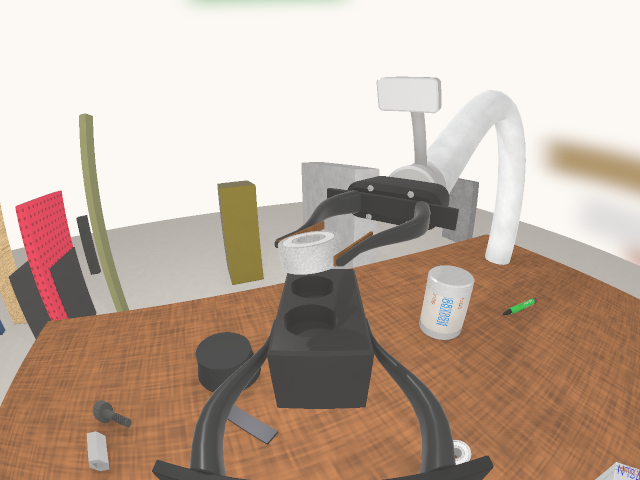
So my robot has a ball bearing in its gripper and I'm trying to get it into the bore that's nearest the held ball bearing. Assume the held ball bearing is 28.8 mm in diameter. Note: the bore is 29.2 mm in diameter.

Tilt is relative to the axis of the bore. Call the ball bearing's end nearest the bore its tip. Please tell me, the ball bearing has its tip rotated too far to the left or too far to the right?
Too far to the right.

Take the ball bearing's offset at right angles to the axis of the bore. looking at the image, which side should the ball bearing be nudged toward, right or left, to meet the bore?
left

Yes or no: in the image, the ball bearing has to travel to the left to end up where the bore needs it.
Yes

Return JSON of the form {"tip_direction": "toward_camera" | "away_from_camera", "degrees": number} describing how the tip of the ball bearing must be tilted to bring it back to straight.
{"tip_direction": "away_from_camera", "degrees": 6}

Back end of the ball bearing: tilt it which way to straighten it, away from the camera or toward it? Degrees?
Toward the camera, 6°

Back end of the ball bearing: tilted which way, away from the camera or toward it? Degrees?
Away from the camera, 6°
